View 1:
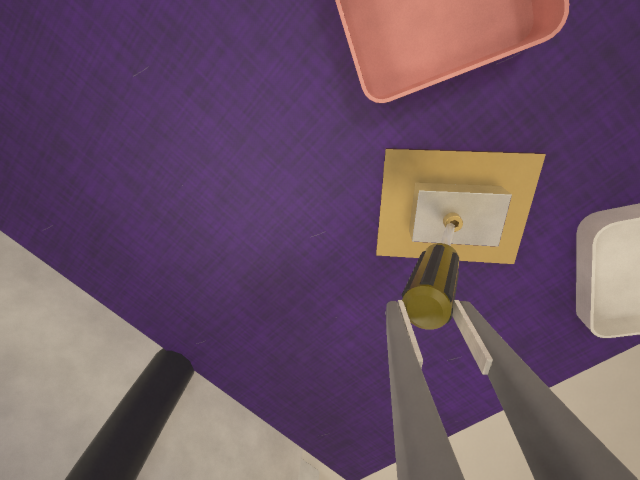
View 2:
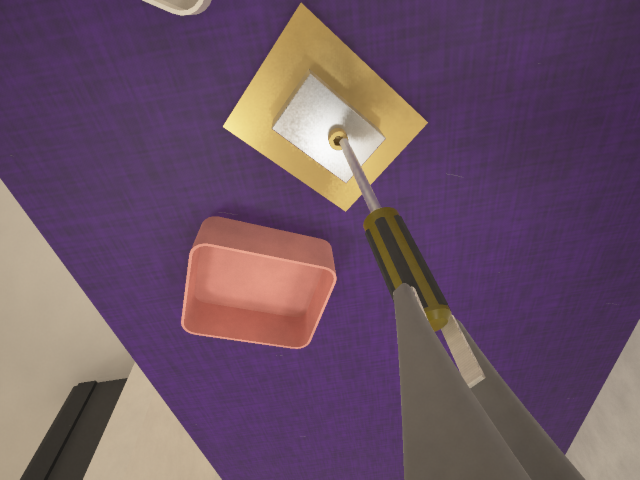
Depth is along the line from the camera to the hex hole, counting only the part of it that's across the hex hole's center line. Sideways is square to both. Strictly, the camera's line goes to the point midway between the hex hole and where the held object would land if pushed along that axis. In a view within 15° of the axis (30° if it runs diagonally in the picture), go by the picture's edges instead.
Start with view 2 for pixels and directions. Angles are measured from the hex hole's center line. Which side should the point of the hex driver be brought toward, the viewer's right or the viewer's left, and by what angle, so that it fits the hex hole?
The viewer's right, 3°
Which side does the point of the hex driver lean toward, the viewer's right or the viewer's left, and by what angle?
The viewer's left, 3°
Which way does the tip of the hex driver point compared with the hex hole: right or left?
Left
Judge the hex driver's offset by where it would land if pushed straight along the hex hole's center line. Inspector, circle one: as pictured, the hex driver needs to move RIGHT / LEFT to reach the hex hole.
Left
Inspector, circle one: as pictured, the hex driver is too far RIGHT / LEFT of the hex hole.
Right
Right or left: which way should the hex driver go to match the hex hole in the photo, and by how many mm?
Left, 3 mm
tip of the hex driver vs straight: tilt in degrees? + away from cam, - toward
-18°
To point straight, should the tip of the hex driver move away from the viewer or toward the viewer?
away
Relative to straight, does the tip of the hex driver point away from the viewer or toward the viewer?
toward
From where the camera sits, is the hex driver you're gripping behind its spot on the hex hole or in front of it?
Behind
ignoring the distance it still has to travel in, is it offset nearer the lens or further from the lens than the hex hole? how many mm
further from the lens, 1 mm
